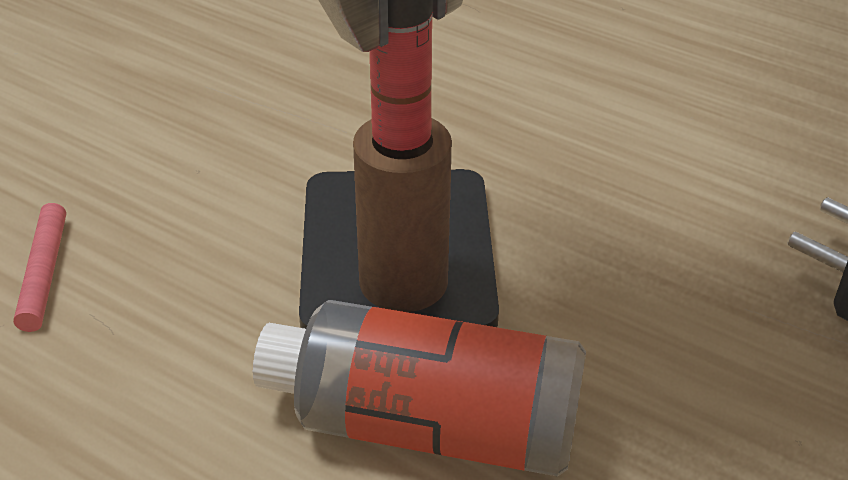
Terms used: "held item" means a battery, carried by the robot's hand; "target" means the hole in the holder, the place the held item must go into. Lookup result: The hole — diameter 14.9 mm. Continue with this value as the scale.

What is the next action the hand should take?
It's lined up and straight, so guide it straight in.
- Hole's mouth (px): (402, 140)
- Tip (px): (401, 133)
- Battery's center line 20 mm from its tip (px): (400, 64)
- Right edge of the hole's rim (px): (433, 140)
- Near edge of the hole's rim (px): (402, 159)
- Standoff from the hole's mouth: 2.3 mm
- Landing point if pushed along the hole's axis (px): (401, 140)
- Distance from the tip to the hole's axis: 0.2 mm
